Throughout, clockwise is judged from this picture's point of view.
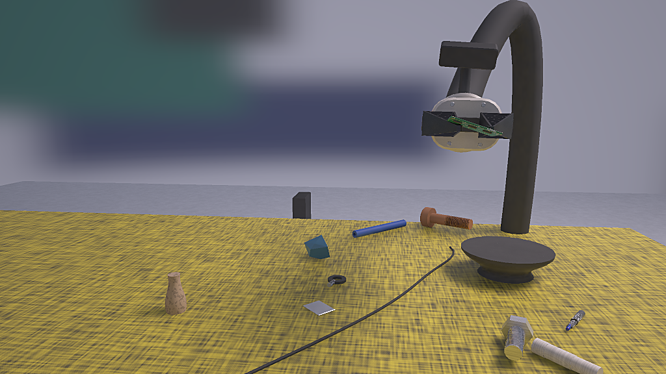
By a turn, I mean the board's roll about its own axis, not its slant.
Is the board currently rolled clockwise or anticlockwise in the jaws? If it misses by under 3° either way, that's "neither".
Clockwise
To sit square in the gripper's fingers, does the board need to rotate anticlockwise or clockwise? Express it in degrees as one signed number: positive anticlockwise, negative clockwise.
17
